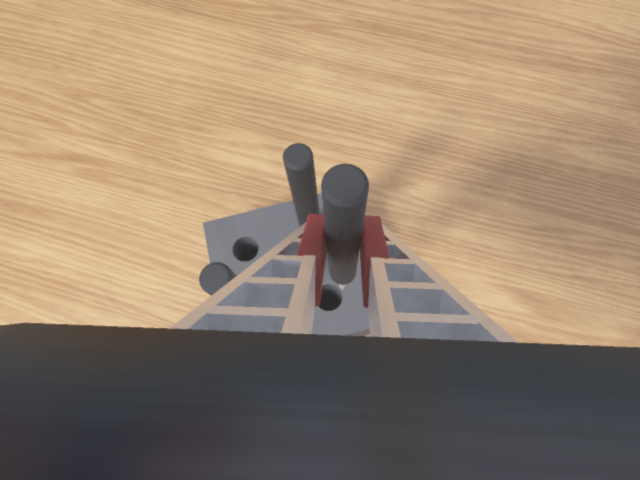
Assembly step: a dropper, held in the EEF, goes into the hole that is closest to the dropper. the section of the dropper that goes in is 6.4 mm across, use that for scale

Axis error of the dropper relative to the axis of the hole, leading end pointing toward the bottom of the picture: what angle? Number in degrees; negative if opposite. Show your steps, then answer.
Leading end at [342, 288]
50 mm back along its center line: [343, 255]
If it were straight, that would be at [343, 255]
The difference has a component of 0.0 px toward the bottom of the picture
At about 3.05 px/mm, that's 0.0 / 3.05 = 0.0 mm
Its upper end leans asin(0.0 / 50) = 0° that way
Final answer: 0

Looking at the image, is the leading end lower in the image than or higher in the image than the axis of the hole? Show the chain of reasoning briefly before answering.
Leading end at [342, 288], hole at [328, 297]
Gap along the axis ≈ 14.2 mm
Pushed straight in, it lands at [341, 294]
Its miss has a component of 2.6 px toward the top of the picture
Scale that way ≈ 2.18 px/mm
Offset = 2.6 / 2.18 = 1.2 mm
Final answer: higher
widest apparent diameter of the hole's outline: 27 px
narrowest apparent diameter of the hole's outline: 27 px
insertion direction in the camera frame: [0.04, 0.31, 0.95]
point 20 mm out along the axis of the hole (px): [327, 288]
